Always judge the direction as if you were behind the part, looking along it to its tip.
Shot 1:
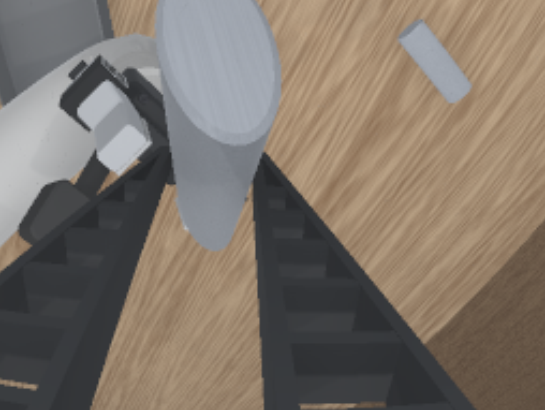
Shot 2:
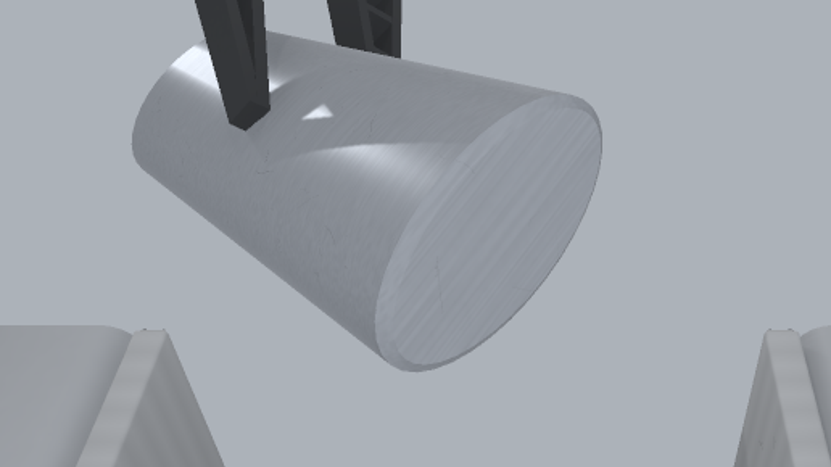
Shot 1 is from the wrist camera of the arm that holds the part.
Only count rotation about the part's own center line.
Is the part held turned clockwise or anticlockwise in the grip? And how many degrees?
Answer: 17.3° anticlockwise

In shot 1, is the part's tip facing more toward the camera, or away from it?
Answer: Away
